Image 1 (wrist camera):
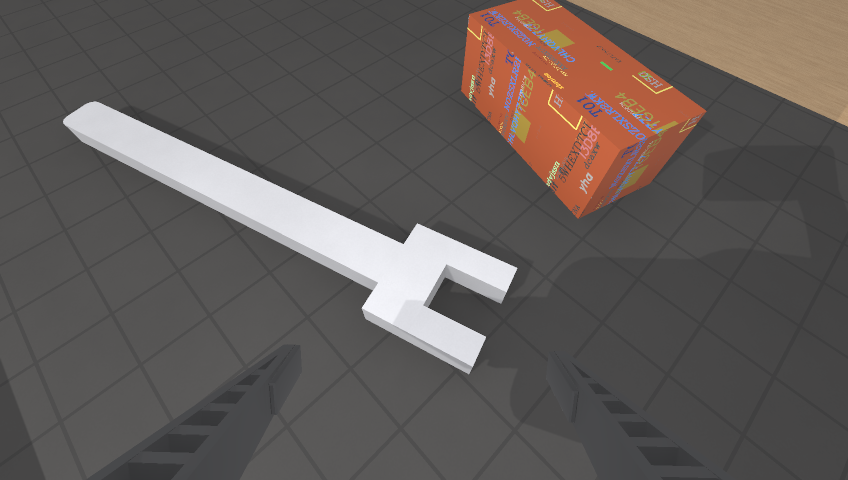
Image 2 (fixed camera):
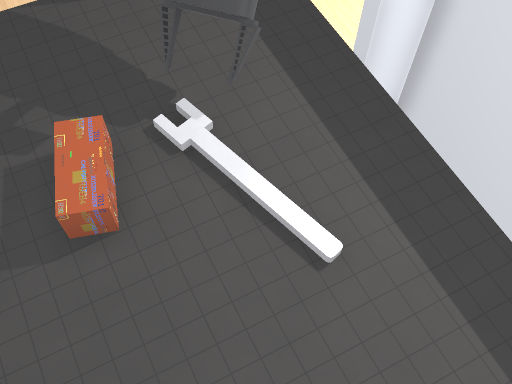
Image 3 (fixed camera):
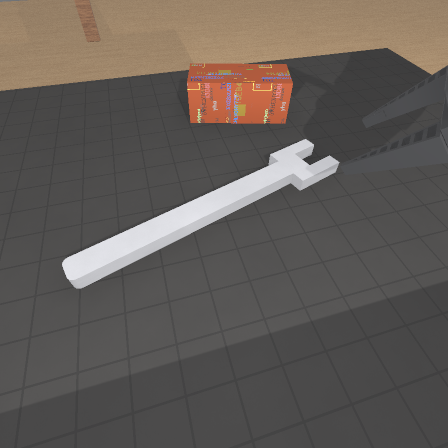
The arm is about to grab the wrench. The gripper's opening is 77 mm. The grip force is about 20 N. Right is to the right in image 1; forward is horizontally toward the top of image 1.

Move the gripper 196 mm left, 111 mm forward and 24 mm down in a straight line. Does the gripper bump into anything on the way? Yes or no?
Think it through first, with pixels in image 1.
Path of the gripper's tip: (424, 361) to (46, 154)
Height above the table: 52 mm to 28 mm
Nothing is in the way.
Answer: No
